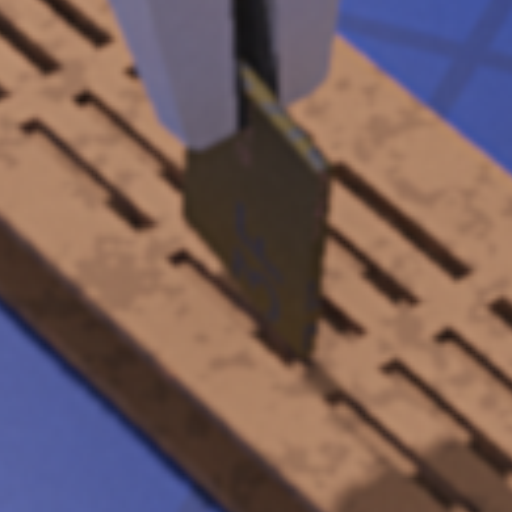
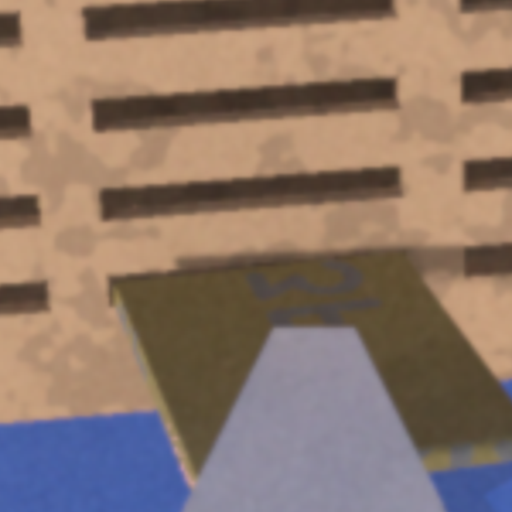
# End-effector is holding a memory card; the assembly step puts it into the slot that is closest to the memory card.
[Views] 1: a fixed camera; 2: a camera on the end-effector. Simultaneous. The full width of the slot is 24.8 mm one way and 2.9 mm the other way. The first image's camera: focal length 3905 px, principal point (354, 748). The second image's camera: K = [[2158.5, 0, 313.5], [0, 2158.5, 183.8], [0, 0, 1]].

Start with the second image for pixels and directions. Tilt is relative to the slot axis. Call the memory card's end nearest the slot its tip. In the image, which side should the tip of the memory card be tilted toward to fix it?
Right
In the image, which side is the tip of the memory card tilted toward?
Left
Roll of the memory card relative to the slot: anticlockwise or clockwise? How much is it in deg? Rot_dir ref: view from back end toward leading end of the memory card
clockwise, 3°
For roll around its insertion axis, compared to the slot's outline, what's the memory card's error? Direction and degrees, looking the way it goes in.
Clockwise 3°
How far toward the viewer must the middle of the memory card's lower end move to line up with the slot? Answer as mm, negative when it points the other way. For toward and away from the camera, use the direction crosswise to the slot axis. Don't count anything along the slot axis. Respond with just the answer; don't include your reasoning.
-1.5
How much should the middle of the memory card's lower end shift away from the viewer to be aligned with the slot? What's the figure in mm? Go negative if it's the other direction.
+1.5
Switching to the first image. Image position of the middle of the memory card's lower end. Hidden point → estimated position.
(248, 284)
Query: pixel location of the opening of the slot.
(238, 310)
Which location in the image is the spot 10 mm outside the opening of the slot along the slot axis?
(233, 244)
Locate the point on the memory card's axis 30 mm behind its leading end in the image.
(260, 106)
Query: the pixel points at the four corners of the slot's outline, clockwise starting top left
(163, 257), (183, 246), (315, 363), (295, 375)
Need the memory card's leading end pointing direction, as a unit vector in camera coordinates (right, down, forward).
[-0.07, 0.53, 0.84]
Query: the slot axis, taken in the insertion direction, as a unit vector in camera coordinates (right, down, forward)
[0.03, 0.64, 0.77]
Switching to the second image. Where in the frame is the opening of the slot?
(258, 279)
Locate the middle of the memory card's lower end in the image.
(260, 277)
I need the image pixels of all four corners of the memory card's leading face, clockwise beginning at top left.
(113, 282), (401, 250), (401, 273), (114, 305)
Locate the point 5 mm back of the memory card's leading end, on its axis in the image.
(274, 303)
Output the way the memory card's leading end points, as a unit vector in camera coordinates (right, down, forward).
[-0.26, -0.36, 0.90]
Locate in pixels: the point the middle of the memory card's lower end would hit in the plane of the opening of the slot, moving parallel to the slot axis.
(257, 262)
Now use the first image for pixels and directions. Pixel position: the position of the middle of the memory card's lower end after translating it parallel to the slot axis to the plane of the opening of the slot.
(249, 304)
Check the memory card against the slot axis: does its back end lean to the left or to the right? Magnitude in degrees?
right, 5°
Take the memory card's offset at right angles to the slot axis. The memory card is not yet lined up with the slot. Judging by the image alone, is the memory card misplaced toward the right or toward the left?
Toward the right
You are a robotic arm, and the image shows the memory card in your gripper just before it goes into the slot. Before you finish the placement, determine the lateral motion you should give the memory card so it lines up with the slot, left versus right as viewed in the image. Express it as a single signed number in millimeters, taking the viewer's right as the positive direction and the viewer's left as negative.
-1.3 mm
